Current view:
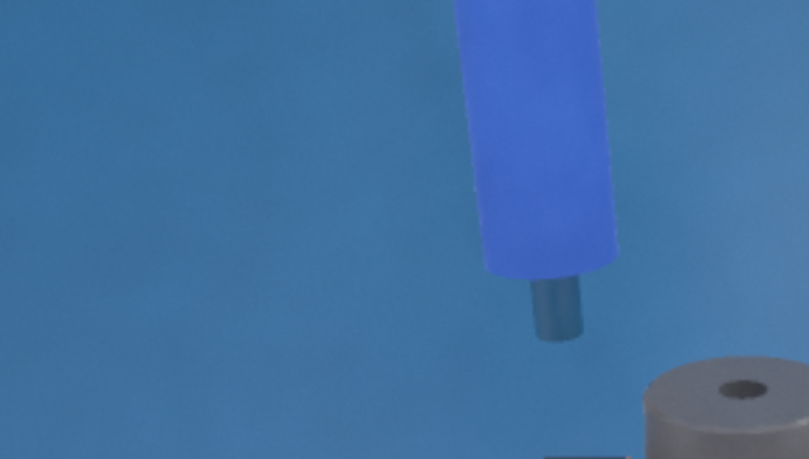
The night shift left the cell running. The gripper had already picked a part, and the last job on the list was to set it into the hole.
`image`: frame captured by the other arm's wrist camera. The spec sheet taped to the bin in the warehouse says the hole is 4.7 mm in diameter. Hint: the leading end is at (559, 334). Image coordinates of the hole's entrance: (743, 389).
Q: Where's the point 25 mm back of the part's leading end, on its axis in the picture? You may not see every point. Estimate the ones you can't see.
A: (531, 59)
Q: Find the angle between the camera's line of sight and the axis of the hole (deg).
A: 68 deg
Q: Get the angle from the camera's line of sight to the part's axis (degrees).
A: 70 deg
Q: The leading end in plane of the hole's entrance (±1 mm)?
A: no
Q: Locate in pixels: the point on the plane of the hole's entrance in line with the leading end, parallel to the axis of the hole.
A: (563, 399)
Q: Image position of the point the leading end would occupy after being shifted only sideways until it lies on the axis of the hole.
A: (742, 325)
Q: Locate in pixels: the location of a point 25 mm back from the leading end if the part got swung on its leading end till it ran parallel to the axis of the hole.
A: (545, 58)
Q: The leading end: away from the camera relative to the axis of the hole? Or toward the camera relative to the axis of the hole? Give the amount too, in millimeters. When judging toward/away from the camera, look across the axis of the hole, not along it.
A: toward, 0.5 mm
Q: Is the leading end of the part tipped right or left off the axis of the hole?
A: right
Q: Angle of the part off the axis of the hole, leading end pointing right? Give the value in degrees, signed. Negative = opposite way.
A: 3
